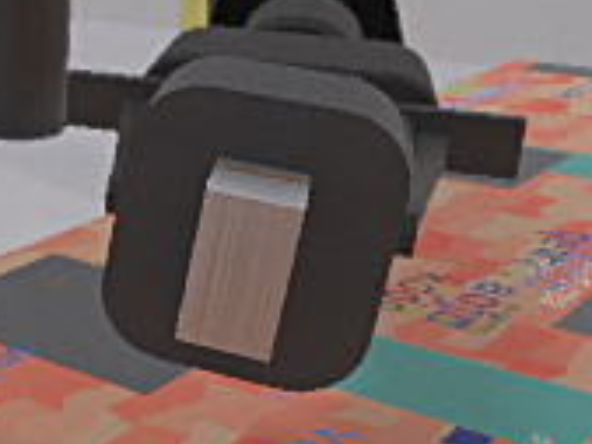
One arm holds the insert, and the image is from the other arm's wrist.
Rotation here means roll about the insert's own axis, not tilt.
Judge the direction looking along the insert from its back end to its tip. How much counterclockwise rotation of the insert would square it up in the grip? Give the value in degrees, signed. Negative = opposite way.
-5

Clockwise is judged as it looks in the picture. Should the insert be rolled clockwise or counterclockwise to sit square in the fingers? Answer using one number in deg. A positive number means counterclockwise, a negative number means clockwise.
5

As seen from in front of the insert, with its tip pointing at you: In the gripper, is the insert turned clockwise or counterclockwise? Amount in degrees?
clockwise, 5 degrees
